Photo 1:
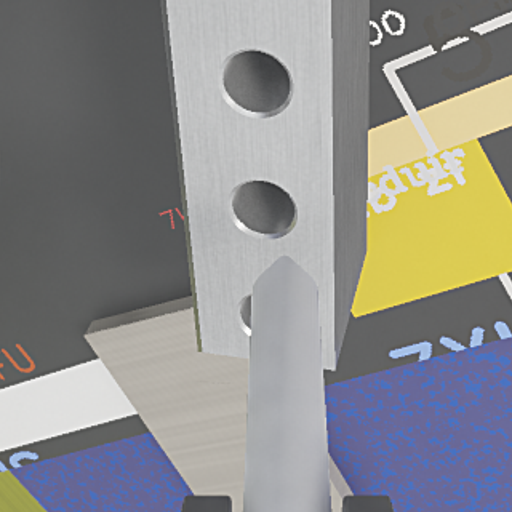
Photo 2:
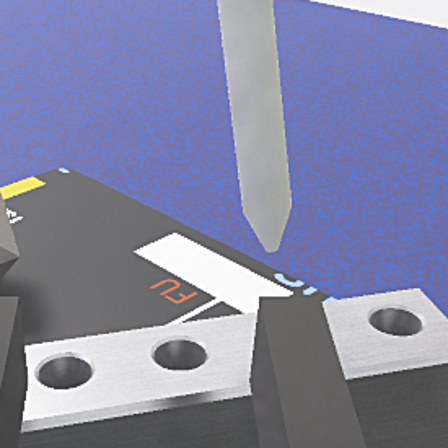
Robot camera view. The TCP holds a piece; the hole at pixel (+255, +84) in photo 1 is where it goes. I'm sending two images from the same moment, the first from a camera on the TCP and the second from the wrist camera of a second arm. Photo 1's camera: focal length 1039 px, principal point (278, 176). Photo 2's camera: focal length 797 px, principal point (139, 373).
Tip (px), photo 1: (284, 262)
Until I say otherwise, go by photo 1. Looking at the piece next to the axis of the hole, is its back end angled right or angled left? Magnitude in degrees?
10° right
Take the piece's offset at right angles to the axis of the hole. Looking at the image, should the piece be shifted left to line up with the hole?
Yes
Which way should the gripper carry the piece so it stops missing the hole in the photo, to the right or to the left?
It should carry it to the left.
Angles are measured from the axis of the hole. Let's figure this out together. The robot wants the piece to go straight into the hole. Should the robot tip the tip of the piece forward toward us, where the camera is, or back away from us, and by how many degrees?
Forward toward us, 11 degrees.
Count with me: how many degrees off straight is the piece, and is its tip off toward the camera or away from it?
11 degrees, away from the camera.
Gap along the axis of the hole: 17 mm
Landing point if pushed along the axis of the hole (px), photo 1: (307, 201)
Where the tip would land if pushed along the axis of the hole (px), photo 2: (266, 317)
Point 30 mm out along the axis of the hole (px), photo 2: (180, 226)
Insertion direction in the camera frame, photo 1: [0.23, -0.54, 0.81]
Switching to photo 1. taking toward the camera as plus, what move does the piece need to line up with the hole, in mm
+17 mm
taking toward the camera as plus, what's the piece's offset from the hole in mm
-17 mm
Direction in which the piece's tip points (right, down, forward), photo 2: [0.18, 0.88, 0.43]
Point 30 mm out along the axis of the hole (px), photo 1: (201, 185)
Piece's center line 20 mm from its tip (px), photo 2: (261, 155)
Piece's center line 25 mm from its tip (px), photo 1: (285, 359)
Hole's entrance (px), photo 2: (180, 352)
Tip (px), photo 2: (271, 250)
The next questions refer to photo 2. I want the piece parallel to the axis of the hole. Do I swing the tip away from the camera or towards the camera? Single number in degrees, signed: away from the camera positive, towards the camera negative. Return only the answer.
11
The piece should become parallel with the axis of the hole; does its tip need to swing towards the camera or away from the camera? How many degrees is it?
11° away
